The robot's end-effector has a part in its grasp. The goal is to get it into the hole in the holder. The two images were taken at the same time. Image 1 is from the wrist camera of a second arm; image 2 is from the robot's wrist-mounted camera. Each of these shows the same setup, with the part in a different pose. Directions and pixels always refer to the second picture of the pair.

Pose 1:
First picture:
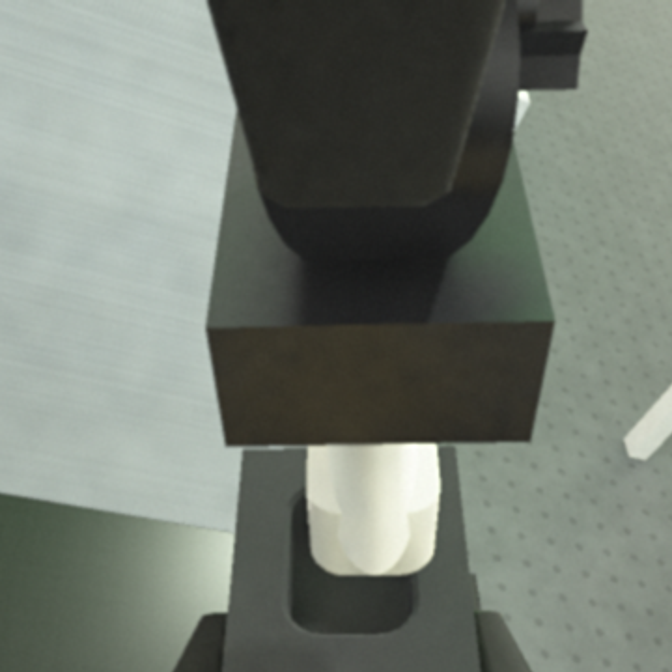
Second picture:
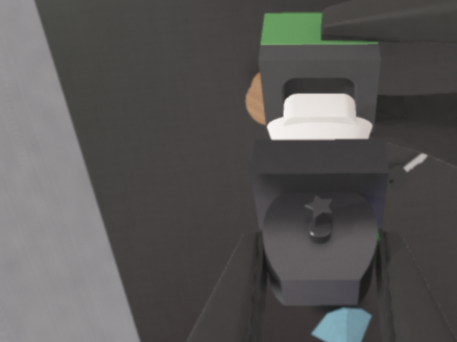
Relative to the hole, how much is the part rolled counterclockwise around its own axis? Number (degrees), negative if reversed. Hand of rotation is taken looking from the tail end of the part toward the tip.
0
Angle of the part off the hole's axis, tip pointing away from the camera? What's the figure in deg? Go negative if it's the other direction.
0
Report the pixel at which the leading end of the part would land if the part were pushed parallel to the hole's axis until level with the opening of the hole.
[319, 92]

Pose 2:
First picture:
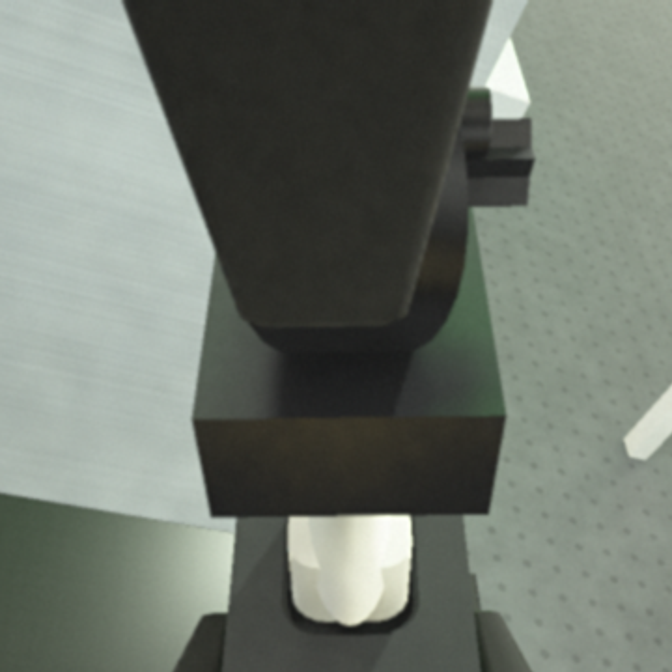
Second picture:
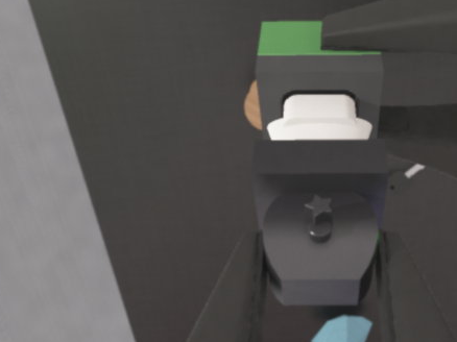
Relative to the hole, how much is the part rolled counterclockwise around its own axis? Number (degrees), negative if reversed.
0
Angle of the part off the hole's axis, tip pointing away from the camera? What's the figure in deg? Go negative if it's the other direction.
0
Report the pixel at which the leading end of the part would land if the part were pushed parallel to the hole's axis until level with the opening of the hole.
[319, 111]

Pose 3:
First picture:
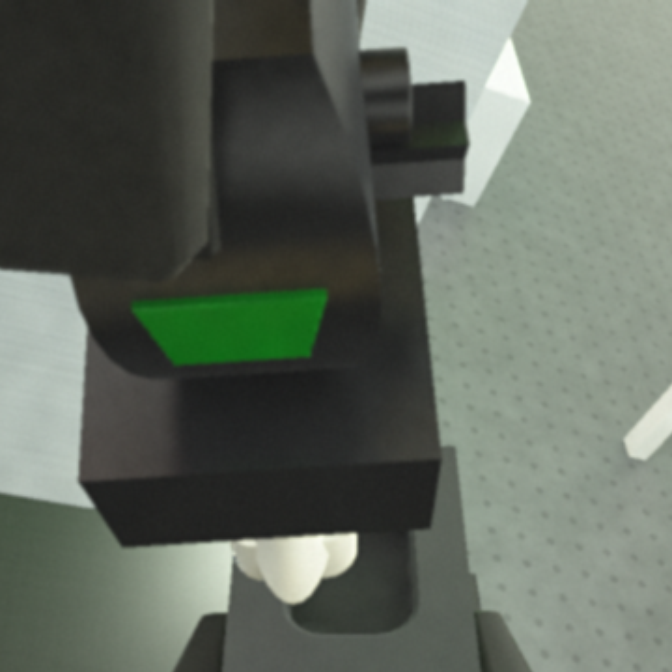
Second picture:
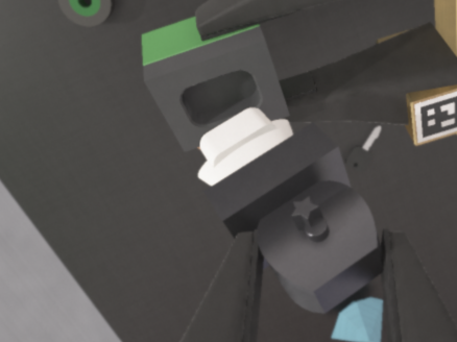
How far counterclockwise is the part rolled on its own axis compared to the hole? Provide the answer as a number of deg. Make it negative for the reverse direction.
3
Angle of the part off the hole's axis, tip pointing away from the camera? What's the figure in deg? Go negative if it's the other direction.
2
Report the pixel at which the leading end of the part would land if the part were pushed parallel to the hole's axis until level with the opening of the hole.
[229, 114]
